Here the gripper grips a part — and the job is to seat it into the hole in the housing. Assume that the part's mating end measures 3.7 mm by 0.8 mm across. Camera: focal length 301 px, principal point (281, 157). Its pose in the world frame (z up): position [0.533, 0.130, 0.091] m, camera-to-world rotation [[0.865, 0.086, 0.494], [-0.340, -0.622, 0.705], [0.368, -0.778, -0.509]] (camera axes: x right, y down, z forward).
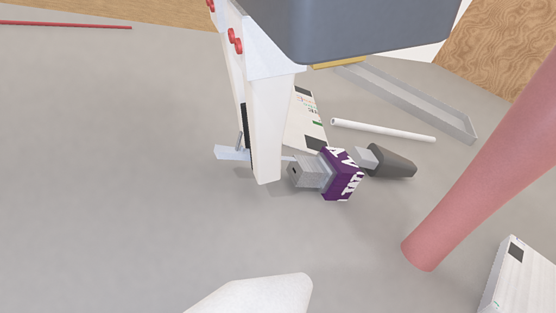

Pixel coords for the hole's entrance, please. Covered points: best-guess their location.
(294, 170)
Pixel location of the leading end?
(295, 159)
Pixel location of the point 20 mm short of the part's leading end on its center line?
(258, 155)
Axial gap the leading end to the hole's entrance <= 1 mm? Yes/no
No
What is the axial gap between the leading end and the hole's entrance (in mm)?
2.6
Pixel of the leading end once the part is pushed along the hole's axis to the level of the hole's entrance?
(299, 159)
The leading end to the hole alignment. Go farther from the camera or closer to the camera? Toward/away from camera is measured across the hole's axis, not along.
Farther
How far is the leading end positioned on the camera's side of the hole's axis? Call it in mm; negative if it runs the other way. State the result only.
3.9
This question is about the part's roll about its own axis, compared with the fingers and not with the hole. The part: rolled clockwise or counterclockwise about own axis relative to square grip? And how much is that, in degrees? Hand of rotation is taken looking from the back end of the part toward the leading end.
Can't tell exactly from this view: somewhere between 10 degrees clockwise and 50 degrees counterclockwise. A closer look or another angle would help.
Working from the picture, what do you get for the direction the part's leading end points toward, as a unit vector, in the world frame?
[1.00, 0.00, 0.00]
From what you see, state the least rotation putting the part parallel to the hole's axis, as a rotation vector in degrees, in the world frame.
[0, 0, 0]
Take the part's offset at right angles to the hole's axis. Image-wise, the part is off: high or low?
High
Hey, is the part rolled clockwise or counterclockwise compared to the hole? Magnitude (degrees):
Unclear from this view: probably between 13 degrees clockwise and 47 degrees counterclockwise. A closer look or another angle would help.
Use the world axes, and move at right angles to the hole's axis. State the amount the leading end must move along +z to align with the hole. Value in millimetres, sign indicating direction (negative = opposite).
-6.8
